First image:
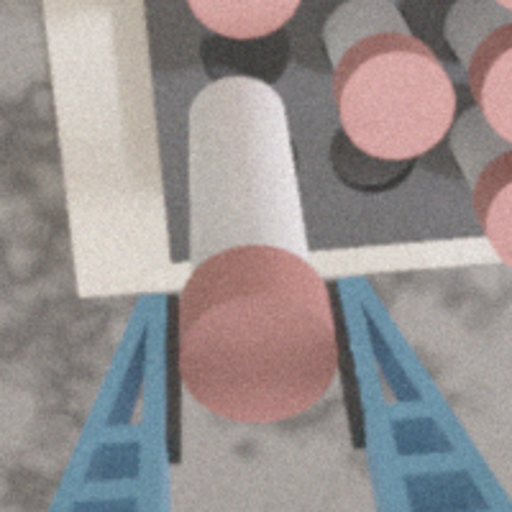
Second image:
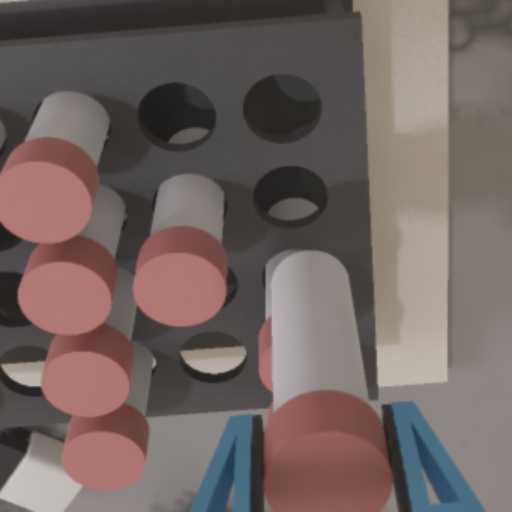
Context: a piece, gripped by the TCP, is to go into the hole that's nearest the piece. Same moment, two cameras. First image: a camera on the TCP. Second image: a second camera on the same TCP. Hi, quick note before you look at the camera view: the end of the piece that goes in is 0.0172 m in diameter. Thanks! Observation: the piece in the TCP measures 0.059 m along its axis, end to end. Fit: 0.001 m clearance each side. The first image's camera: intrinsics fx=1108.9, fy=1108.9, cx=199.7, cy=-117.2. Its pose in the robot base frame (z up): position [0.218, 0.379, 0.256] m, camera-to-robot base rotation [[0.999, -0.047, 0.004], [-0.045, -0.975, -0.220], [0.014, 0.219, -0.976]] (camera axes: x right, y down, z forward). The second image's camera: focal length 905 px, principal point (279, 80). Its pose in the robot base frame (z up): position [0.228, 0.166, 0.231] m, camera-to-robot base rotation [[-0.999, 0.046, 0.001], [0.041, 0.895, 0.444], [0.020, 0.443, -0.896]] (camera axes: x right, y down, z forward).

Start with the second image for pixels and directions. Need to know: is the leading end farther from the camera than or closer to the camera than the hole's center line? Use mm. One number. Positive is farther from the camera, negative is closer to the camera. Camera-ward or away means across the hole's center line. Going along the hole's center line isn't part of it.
0.6
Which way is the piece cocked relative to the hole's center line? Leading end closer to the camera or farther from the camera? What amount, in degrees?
farther, 7°
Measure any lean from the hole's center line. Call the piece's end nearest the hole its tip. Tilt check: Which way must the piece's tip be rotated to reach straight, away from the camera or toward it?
The tip must be rotated 7° toward the camera.
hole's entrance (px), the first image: (245, 50)
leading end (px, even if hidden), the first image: (236, 116)
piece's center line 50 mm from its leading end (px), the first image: (254, 310)
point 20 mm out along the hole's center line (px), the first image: (250, 88)
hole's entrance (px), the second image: (290, 197)
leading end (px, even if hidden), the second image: (310, 282)
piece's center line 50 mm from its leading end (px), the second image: (324, 442)
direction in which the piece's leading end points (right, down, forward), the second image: [-0.02, -0.33, 0.94]
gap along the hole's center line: 32.9 mm
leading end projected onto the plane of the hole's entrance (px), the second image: (303, 198)
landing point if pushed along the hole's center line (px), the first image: (229, 49)
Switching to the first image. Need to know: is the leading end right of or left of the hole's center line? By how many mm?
left, 3.3 mm
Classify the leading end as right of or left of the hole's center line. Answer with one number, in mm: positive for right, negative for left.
-3.3
